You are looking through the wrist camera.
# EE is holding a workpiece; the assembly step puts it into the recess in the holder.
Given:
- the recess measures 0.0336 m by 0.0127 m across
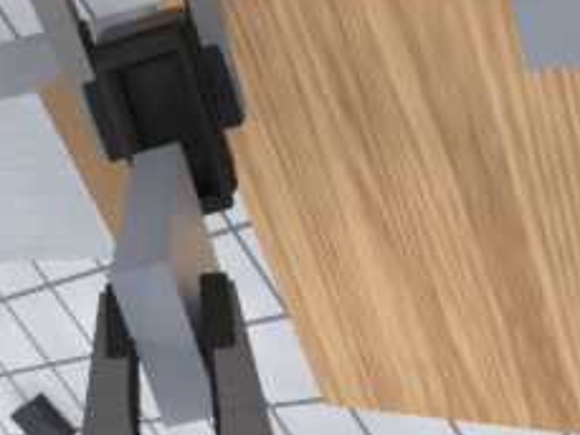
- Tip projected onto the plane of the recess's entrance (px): (177, 199)
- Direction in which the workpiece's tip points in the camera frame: [0.03, -0.40, 0.92]
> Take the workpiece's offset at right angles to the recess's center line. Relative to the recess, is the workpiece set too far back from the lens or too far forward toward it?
Too far back from the lens, 14.6 mm.
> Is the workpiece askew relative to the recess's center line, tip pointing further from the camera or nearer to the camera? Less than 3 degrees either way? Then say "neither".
neither
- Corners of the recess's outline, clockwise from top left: (116, 76), (171, 59), (214, 197), (161, 212)
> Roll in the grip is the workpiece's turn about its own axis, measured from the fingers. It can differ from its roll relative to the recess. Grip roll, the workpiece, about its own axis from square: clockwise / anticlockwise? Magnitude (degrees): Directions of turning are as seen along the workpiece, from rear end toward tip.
12 degrees anticlockwise
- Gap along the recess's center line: 7.6 mm
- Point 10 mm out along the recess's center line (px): (166, 153)
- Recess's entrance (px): (166, 138)
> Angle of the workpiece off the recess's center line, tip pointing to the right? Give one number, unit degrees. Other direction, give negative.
+2
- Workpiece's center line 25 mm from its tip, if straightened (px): (177, 260)
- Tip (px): (177, 212)
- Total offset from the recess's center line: 14.8 mm
